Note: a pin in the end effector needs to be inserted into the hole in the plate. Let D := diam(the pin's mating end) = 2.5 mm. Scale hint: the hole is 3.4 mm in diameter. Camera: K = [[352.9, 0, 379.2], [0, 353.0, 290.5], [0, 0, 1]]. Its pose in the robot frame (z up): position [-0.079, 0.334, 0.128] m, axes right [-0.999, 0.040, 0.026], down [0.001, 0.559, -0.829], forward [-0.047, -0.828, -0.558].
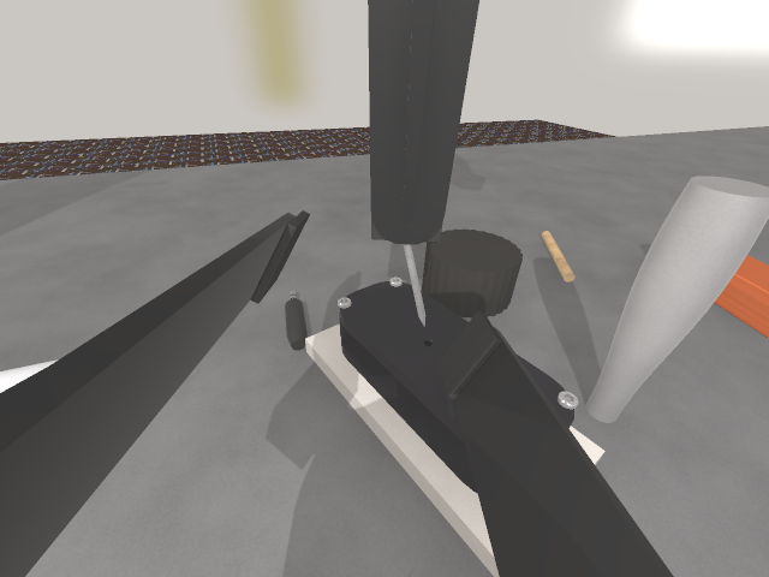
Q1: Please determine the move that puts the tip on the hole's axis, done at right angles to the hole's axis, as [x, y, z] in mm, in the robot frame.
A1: [-3.3, -4.0, 0.0]
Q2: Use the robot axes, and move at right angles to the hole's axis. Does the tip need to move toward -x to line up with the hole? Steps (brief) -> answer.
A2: Move to the right ≈ 2.2 mm, along [-0.97, 0.23, 0.00]
Move away from the viewer ≈ 4.7 mm, along [-0.23, -0.97, 0.00]
x: 2.2 × -0.97 + 4.7 × -0.23 = -3.2 mm
=> Yes
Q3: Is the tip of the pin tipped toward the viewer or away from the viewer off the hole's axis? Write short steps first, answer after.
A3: If it were straight, the pin would be seen about 51° from end-on
It's seen about 72° from end-on
Its top leans 72 - 51 = 21° away from the viewer, so its tip points toward the viewer
=> Toward
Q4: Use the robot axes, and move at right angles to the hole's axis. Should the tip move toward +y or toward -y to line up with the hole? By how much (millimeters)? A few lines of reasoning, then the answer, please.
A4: Move to the right ≈ 2.2 mm, along [-0.97, 0.23, 0.00]
Move away from the viewer ≈ 4.7 mm, along [-0.23, -0.97, 0.00]
y: 2.2 × 0.23 + 4.7 × -0.97 = -4.1 mm
=> -y, 4.1 mm
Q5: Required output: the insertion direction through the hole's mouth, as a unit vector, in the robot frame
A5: [0.00, 0.00, -1.00]
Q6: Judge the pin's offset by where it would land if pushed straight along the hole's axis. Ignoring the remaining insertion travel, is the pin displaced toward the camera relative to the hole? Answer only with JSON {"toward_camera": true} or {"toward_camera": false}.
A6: {"toward_camera": true}
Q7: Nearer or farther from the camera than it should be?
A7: nearer
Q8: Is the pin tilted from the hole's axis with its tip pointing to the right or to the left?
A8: Right
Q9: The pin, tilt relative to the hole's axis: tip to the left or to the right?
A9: Right
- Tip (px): (424, 326)
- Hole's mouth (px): (428, 342)
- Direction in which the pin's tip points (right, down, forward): [0.22, 0.96, 0.18]
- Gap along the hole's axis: 11.5 mm
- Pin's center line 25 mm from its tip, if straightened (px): (432, 264)
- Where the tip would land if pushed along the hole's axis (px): (421, 350)
